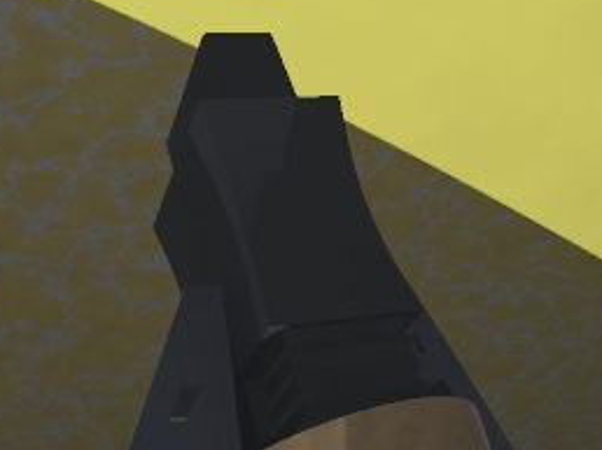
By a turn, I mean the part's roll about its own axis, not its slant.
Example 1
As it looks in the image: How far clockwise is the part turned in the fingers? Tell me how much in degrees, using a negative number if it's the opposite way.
6
